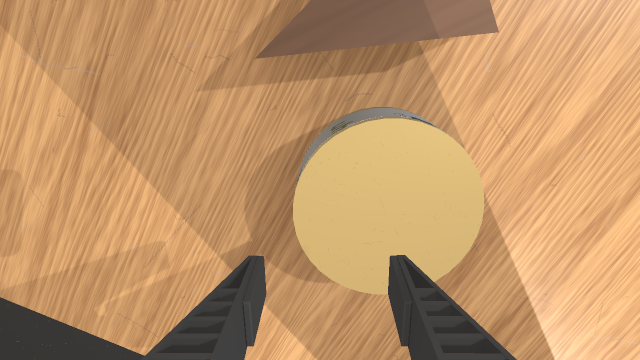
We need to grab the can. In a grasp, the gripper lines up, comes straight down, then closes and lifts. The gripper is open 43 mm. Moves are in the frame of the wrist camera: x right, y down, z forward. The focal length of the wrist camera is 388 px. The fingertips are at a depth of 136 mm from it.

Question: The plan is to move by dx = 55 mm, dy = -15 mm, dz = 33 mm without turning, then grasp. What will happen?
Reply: The fingers miss it, and close on air.

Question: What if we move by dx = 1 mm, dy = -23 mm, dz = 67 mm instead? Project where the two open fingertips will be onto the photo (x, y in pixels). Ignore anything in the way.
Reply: (286, 200) and (368, 200)

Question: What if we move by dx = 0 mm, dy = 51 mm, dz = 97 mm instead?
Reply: (288, 319) and (359, 319)

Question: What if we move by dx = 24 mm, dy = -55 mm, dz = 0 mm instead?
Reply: (334, 117) and (457, 116)

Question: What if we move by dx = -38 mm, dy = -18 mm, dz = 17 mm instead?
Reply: (173, 217) and (282, 217)

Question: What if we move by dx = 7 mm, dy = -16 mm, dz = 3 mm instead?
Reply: (285, 227) and (406, 226)

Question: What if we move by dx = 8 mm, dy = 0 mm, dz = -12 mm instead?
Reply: (283, 284) and (419, 283)

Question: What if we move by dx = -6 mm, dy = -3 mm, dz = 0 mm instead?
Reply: (247, 266) and (370, 266)
